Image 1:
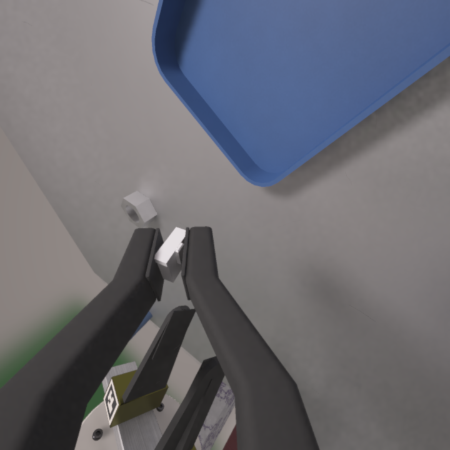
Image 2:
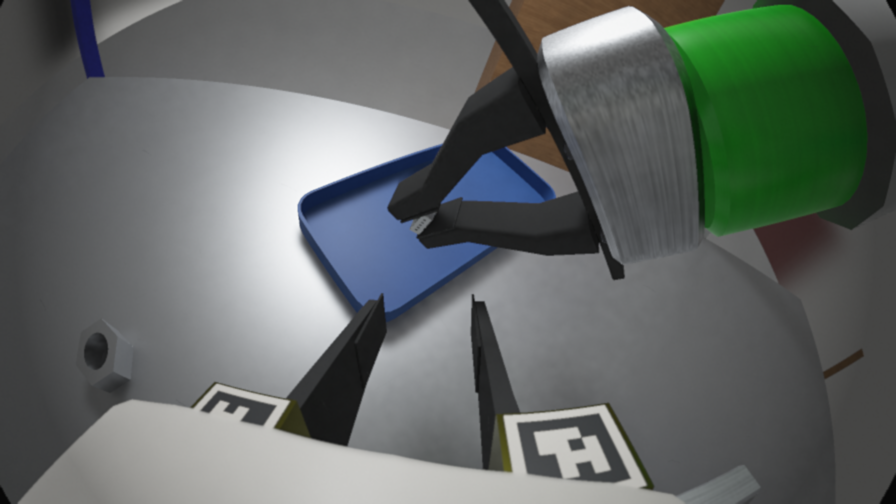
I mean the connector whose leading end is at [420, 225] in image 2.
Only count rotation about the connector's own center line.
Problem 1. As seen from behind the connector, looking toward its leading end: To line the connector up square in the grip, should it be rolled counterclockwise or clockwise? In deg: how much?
counterclockwise, 25°
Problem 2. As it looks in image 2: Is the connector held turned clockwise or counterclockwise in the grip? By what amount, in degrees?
counterclockwise, 25°
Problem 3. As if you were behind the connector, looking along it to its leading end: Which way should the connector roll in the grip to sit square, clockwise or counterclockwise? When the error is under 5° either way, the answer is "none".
counterclockwise
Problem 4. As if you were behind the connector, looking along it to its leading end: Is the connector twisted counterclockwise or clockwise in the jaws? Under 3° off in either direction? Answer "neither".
clockwise
